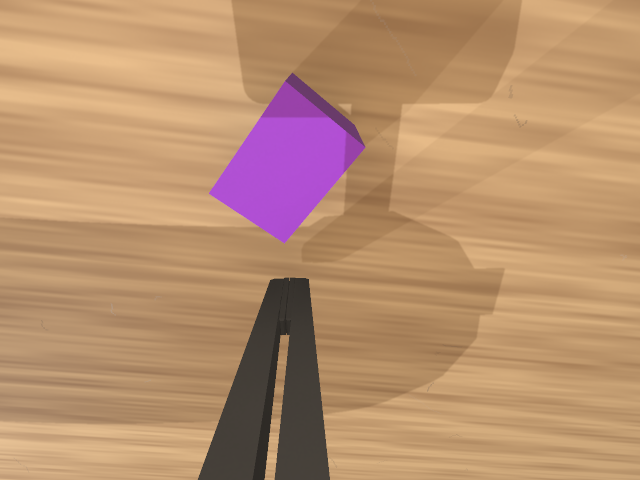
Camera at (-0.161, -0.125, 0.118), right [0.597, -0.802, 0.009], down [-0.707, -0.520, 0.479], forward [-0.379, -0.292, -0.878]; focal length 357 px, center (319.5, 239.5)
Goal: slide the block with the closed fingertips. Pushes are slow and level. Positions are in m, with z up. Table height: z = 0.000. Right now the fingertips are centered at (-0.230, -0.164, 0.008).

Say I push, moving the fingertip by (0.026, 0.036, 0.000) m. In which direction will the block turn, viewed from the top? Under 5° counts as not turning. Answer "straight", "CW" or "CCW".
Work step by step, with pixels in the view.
The push goes from (290, 284) to (244, 176).
In the view, it goes mostly up.
The center of mass is at (288, 156). Projected to the push's height, it's at (289, 150).
The push's line passes left of the center of mass.
Pushing up, left of the center of mass, turns it clockwise.
Answer: CW
